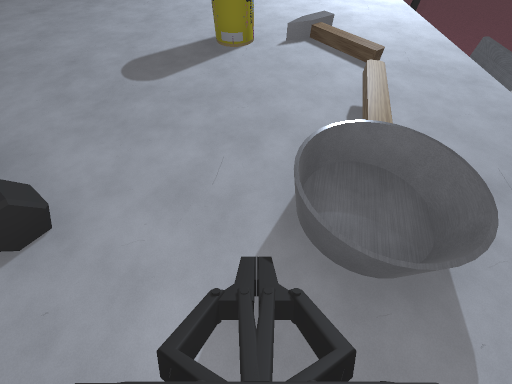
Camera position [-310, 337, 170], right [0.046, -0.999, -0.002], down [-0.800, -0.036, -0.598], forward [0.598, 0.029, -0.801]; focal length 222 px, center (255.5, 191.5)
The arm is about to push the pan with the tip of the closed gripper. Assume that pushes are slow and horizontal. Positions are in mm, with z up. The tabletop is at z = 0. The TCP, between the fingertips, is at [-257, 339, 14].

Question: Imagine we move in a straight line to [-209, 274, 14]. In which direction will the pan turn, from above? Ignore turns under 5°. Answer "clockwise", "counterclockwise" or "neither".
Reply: neither

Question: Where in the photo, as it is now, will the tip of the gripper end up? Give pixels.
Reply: [337, 210]
